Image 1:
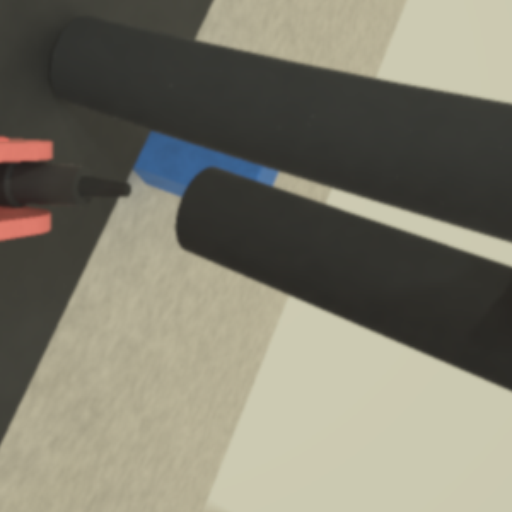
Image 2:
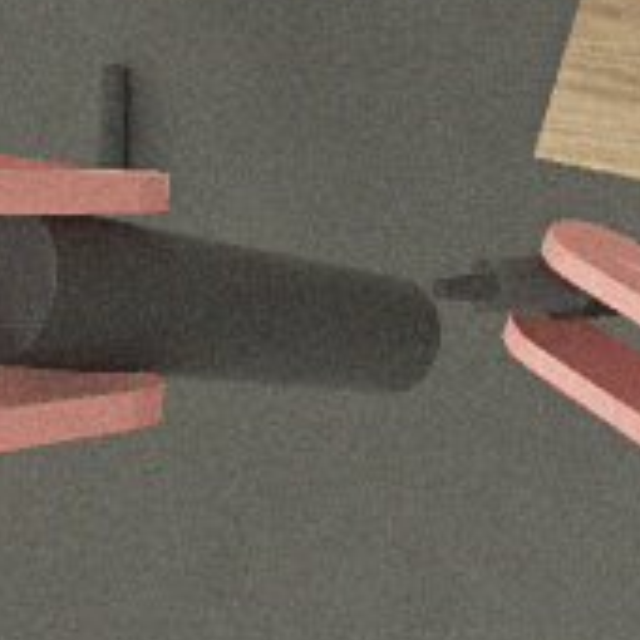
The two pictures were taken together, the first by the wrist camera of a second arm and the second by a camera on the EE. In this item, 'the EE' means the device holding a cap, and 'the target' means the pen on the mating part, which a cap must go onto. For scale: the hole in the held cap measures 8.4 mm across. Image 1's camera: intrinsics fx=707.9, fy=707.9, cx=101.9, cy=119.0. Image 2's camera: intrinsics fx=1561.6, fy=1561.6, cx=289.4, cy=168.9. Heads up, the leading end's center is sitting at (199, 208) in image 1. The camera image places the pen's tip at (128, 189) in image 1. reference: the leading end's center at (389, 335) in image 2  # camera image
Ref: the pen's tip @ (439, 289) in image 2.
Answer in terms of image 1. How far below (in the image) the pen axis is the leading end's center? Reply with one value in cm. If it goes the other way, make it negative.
+0.2

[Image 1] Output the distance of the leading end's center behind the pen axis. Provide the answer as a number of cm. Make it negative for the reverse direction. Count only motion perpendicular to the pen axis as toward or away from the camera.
-0.8

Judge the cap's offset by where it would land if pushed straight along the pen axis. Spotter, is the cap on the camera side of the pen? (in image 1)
Yes

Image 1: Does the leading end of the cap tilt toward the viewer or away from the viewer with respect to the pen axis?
Away

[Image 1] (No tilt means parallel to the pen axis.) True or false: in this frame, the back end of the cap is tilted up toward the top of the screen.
False
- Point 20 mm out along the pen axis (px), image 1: (250, 199)
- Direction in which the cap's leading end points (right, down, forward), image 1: [-0.76, -0.25, 0.60]
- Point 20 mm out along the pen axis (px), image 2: (306, 297)
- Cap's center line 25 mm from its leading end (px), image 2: (240, 314)
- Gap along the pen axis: 1.6 cm
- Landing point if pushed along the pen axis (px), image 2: (493, 326)
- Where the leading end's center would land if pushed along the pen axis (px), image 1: (99, 199)
